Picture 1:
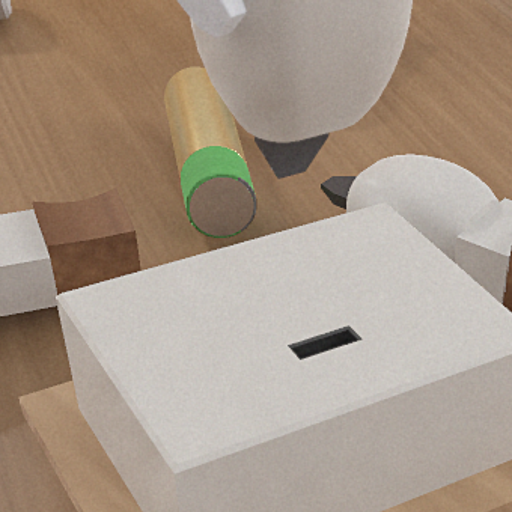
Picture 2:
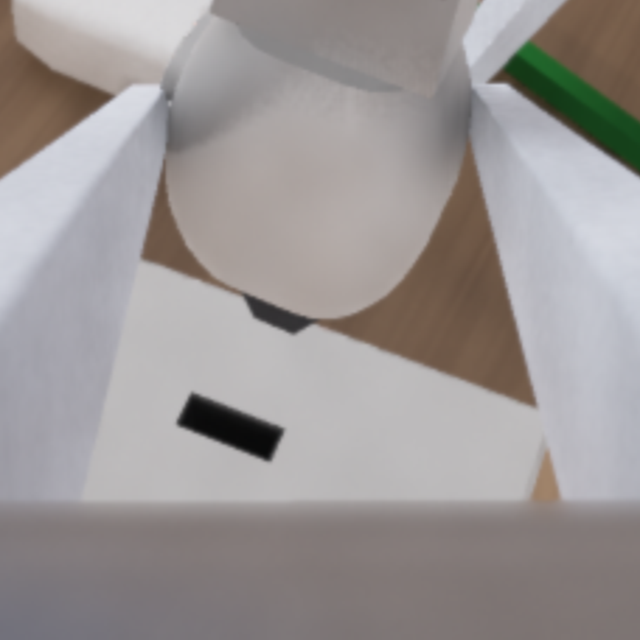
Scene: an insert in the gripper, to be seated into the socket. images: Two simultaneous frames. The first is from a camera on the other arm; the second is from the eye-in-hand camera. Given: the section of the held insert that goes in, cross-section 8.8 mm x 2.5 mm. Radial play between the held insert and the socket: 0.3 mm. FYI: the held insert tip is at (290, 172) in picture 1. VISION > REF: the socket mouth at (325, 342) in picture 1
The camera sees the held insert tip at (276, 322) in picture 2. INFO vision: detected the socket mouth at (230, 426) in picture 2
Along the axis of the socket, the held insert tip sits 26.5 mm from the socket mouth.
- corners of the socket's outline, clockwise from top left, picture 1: (290, 346), (348, 327), (359, 338), (301, 357)
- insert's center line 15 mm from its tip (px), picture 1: (296, 64)
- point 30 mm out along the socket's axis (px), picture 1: (325, 142)
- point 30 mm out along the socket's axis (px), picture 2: (236, 272)
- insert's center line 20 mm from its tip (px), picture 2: (311, 163)
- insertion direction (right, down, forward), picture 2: [-0.04, 0.66, 0.75]
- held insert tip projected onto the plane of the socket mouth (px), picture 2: (266, 454)
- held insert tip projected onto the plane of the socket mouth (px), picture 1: (293, 346)

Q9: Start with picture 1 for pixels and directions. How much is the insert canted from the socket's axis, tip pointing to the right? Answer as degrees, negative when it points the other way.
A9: -4

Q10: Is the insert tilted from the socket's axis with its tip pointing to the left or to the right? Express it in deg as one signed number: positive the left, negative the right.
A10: 4

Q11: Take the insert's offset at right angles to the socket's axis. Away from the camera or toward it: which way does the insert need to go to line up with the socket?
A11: away

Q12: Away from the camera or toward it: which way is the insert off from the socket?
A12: toward

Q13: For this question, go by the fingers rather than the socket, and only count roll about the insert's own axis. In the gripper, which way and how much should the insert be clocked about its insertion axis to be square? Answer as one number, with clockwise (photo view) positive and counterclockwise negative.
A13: -22°

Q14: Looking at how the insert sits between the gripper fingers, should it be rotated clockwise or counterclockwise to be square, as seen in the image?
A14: Counterclockwise

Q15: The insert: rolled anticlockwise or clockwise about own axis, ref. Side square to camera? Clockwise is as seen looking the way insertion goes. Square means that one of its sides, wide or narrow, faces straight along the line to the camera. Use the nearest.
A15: anticlockwise

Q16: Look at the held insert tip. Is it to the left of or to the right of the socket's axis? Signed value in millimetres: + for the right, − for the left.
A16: -4.5

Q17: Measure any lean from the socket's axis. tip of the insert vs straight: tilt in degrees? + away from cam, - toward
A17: +11°

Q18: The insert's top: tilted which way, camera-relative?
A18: Toward the camera.

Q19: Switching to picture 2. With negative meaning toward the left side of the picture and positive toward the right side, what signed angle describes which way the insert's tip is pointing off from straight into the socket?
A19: -6°
